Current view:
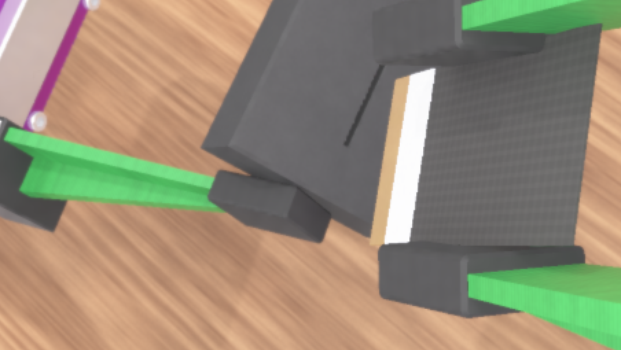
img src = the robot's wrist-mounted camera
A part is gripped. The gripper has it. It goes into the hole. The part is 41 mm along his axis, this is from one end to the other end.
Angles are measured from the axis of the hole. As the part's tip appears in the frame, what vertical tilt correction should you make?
Tip tilted up

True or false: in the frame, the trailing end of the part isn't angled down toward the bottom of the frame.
True

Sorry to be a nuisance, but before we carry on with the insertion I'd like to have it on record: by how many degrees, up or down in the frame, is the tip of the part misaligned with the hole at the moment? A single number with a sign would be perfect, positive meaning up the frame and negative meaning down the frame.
-3.5°

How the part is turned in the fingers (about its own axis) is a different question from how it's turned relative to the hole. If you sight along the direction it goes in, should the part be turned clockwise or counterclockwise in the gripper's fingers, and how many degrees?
Counterclockwise, 13.7 degrees

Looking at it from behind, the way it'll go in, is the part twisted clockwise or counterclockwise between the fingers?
clockwise

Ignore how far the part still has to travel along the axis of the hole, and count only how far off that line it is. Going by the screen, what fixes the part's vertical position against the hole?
Bring it higher

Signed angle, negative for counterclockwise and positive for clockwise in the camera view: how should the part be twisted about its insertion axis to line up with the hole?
14.9°

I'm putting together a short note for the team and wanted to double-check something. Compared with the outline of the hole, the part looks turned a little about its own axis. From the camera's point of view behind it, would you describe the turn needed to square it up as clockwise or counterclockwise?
Clockwise

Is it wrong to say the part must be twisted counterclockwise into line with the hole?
Yes

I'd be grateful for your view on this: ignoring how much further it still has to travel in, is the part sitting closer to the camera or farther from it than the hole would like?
closer

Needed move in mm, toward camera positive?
-26.3 mm
